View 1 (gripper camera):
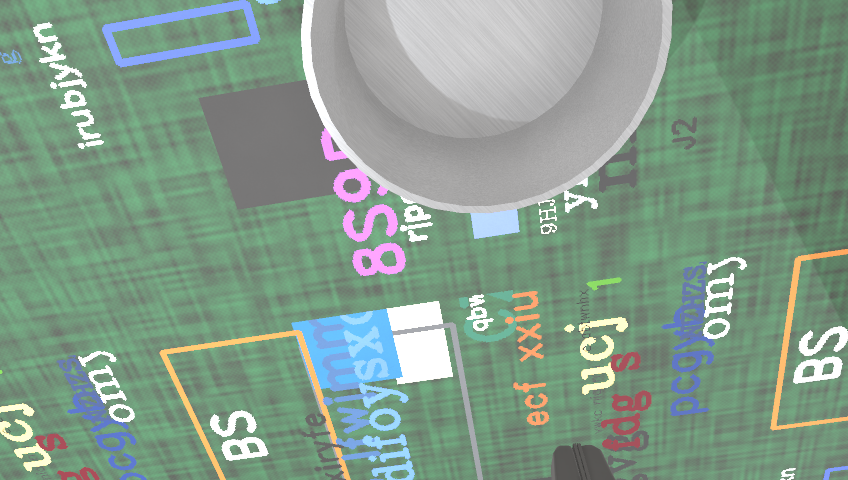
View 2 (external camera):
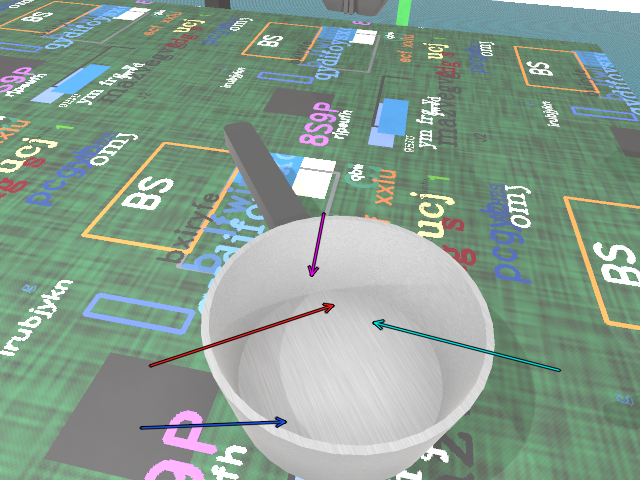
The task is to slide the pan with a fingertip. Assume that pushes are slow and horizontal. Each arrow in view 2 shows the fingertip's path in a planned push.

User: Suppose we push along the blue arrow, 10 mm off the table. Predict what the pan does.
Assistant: It slides, and turns counterclockwise by about 20° (seen from above).
